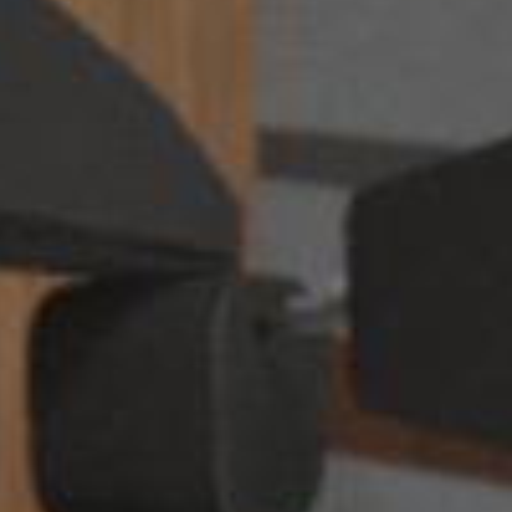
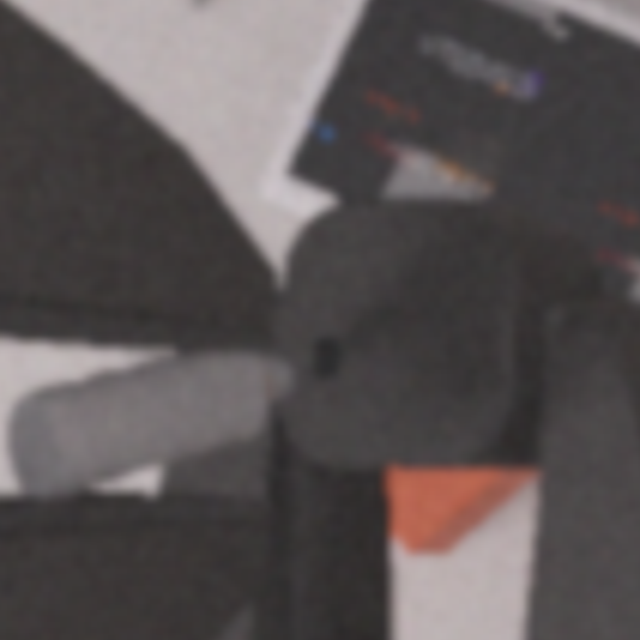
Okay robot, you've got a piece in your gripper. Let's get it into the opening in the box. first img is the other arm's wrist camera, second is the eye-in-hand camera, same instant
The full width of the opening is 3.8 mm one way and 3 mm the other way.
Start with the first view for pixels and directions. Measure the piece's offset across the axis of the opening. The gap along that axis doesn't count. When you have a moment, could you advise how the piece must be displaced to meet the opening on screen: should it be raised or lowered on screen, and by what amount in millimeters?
Lowered, 2 mm

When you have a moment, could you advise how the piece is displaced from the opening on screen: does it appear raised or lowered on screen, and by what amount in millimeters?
Raised, 2 mm

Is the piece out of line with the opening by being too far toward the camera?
Yes

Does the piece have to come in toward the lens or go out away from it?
out
